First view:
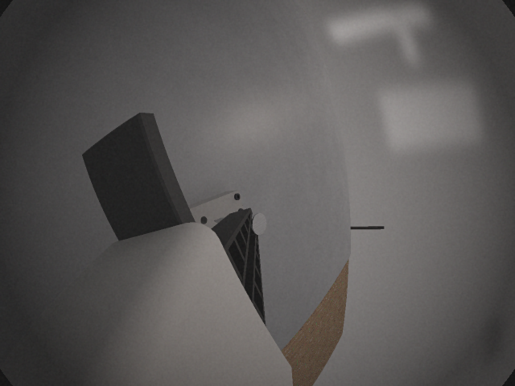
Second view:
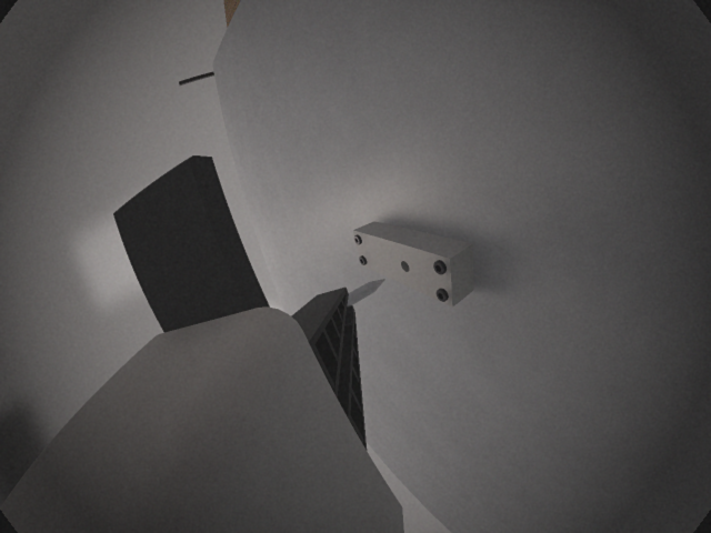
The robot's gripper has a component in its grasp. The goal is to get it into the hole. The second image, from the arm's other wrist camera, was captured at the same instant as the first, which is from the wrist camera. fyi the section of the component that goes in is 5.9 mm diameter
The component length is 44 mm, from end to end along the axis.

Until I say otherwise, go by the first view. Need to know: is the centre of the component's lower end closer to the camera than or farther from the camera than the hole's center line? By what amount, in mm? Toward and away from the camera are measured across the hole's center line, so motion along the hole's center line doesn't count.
closer, 0.7 mm

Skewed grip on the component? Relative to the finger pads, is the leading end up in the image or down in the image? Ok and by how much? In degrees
0°

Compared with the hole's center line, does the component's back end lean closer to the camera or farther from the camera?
closer

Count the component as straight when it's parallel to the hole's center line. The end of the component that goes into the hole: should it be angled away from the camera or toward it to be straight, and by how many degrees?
Toward the camera, 2°

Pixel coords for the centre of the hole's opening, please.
(203, 220)

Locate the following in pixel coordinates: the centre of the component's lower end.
(214, 220)

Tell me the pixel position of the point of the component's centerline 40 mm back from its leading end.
(254, 223)

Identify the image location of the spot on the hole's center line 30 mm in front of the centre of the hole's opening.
(228, 221)

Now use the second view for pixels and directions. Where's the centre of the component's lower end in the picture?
(384, 279)

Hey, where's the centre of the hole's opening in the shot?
(405, 266)

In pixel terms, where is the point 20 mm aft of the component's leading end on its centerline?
(352, 297)

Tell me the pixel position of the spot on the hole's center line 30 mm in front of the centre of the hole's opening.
(359, 291)

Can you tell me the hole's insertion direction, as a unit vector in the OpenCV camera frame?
[0.82, -0.41, 0.41]

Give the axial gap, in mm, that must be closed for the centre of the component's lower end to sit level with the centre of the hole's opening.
14.8 mm

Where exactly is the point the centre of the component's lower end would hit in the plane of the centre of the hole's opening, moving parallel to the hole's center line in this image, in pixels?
(406, 267)

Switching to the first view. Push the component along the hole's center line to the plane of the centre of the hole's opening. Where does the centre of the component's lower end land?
(203, 220)

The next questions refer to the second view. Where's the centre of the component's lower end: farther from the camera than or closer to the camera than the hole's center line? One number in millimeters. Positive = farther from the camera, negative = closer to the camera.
-0.3
